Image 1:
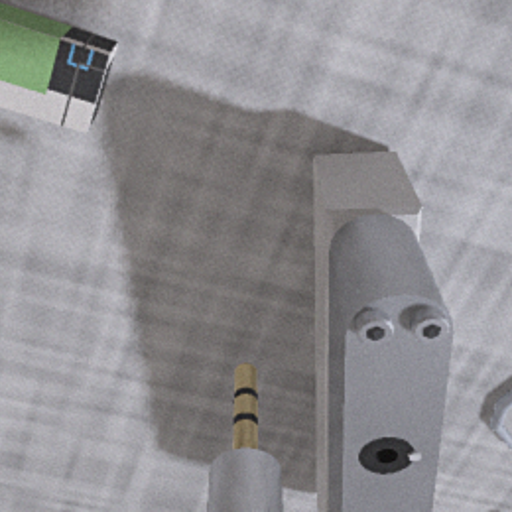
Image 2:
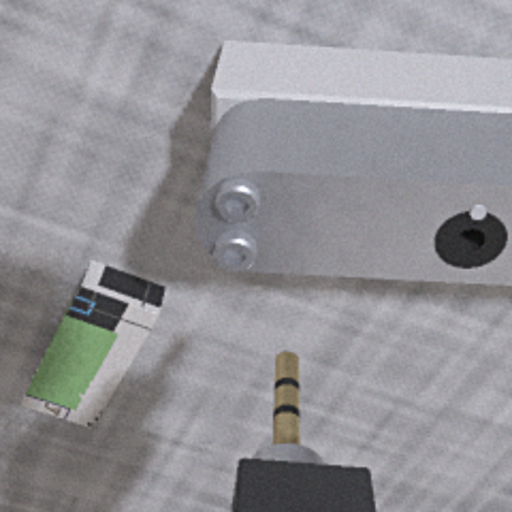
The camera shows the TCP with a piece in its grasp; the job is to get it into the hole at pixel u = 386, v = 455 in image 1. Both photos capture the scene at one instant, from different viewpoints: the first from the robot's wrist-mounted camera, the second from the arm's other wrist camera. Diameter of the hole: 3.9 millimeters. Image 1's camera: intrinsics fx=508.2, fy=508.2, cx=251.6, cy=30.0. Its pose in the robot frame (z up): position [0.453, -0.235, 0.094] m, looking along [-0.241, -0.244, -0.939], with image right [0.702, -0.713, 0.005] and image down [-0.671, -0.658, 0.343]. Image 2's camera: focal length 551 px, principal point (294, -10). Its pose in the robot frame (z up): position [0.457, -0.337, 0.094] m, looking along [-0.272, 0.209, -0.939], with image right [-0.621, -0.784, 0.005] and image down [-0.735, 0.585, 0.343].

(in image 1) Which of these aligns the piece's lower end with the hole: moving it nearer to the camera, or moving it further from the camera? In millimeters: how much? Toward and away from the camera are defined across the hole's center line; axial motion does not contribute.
further, 24.4 mm
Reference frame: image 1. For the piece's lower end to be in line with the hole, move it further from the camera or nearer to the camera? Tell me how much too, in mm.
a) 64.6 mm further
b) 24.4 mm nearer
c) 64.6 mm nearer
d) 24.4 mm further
d
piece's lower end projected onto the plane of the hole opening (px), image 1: (246, 367)
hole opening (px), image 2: (470, 240)
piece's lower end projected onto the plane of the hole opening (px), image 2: (287, 355)
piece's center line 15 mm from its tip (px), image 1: (245, 480)
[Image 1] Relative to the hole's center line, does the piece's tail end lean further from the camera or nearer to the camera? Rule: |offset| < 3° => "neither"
neither
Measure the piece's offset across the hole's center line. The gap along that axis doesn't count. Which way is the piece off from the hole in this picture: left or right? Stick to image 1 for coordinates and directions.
left
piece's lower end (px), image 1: (246, 368)
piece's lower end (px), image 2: (287, 356)
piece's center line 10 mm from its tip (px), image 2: (286, 432)
